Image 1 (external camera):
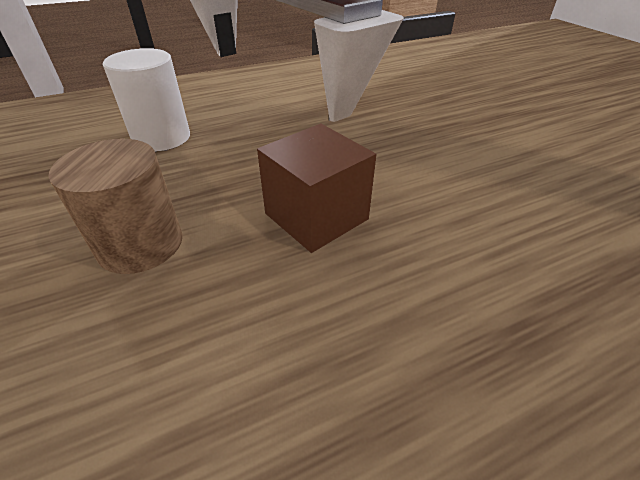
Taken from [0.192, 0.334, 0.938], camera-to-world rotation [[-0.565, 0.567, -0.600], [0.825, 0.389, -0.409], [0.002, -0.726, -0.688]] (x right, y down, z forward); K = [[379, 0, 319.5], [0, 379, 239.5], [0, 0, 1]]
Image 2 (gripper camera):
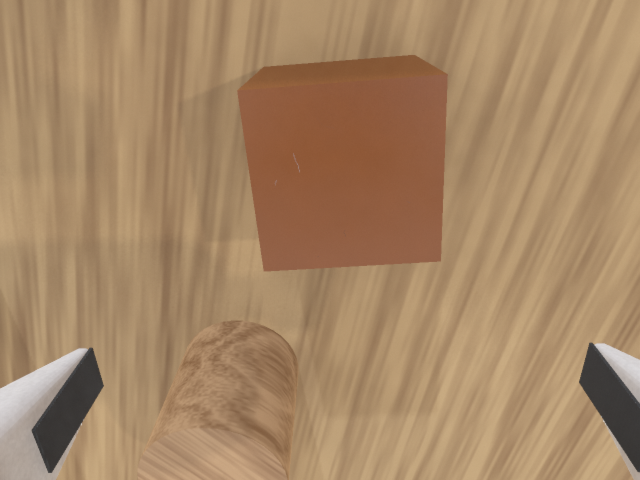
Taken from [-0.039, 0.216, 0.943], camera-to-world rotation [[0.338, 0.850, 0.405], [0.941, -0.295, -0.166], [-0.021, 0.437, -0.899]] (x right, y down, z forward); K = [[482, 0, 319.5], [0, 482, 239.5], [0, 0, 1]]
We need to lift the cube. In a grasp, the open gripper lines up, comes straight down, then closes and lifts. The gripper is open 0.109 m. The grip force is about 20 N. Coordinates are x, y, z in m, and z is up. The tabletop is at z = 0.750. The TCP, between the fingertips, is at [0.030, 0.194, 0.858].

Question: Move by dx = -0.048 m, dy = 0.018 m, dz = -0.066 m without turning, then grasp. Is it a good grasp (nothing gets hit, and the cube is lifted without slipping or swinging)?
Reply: Yes

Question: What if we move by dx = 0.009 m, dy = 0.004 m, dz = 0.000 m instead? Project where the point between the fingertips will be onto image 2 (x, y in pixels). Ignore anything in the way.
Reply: [364, 389]

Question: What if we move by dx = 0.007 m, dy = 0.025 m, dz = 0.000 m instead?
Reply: [454, 360]

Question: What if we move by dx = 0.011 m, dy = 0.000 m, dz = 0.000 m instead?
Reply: [351, 398]

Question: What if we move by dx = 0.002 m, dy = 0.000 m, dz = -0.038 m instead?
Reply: [338, 285]

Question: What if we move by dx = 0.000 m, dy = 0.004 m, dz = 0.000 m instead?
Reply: [355, 360]
